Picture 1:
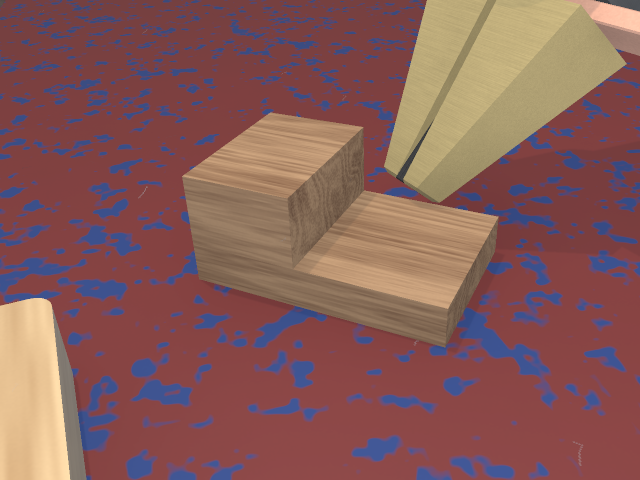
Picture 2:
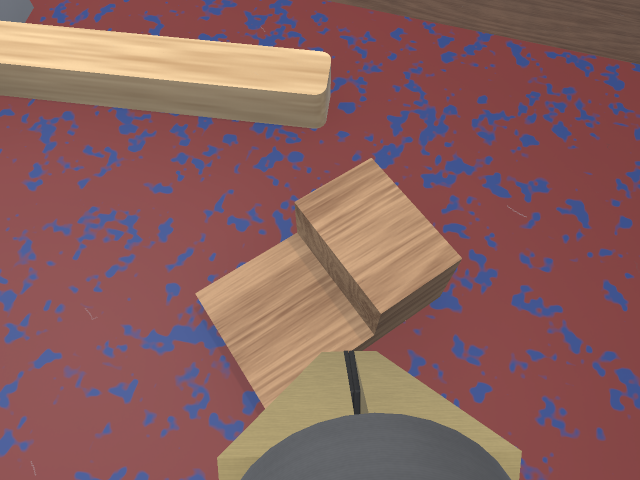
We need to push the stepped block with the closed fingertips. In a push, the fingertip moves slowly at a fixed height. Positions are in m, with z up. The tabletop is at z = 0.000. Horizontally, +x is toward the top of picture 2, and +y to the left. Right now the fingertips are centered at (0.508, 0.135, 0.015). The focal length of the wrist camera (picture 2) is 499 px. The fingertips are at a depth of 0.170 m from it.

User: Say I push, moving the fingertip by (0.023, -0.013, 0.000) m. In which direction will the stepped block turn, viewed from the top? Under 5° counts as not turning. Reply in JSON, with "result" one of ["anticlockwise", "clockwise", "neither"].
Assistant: {"result": "anticlockwise"}

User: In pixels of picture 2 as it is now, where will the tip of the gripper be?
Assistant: (382, 301)

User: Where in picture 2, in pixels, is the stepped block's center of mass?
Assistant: (342, 274)
